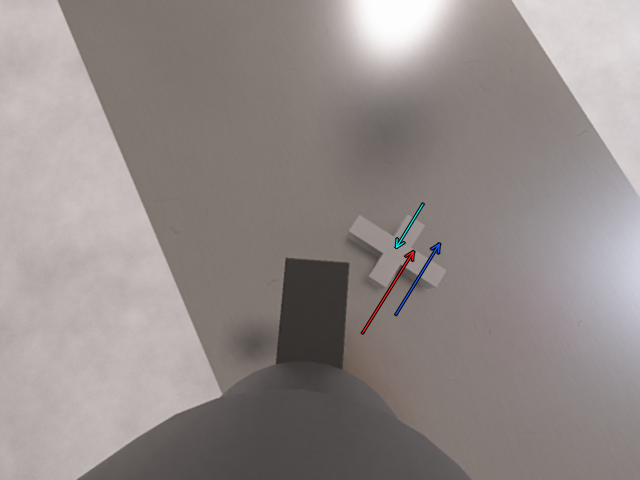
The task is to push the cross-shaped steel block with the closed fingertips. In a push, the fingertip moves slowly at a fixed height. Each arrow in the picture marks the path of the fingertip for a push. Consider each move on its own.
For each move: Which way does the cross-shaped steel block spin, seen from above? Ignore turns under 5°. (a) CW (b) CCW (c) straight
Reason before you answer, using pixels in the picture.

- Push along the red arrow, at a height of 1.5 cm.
Center of mass: (394, 252)
Path: (362, 333) to (413, 251)
Looking along the push, its line passes 1.2 cm right of the center of mass.
Pushing on the right turns it counterclockwise.
Answer: b

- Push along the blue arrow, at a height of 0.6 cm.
Center of mass: (394, 252)
Path: (395, 314) to (439, 244)
Looking along the push, its line passes 2.7 cm right of the center of mass.
Pushing on the right turns it counterclockwise.
Answer: b
